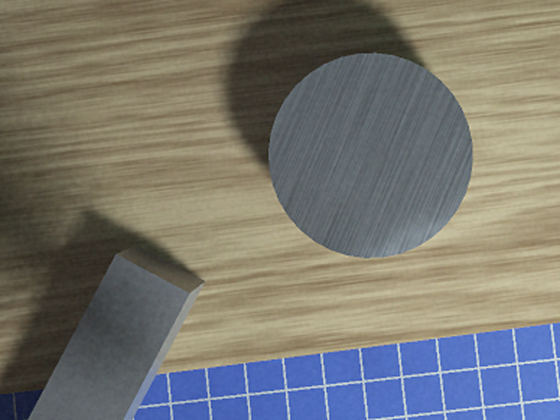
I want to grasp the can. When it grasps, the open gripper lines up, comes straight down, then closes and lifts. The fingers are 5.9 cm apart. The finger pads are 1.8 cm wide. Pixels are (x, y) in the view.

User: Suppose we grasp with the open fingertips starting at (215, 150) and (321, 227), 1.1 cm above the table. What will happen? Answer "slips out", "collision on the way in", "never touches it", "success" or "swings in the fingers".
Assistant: collision on the way in
